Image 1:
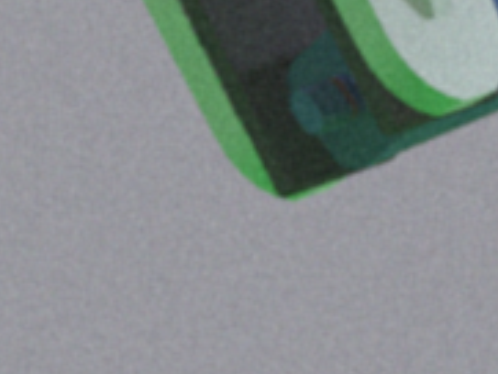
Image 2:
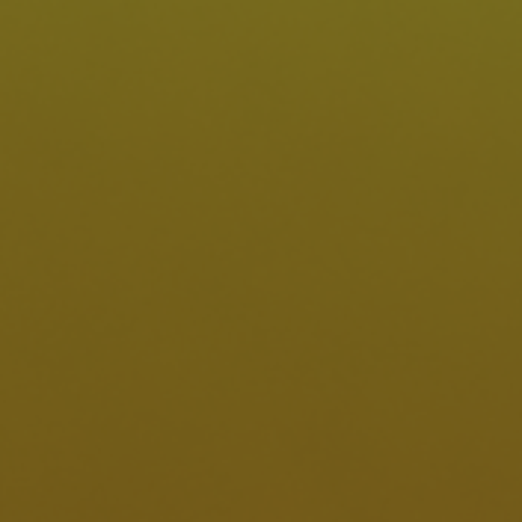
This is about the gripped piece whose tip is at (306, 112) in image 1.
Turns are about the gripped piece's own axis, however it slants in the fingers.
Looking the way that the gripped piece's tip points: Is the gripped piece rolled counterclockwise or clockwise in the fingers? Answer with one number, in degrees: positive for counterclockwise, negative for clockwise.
-9

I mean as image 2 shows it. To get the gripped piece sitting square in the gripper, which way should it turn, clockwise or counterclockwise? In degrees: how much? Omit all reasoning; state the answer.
counterclockwise, 9 degrees

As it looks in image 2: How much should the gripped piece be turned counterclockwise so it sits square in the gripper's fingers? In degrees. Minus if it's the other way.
9
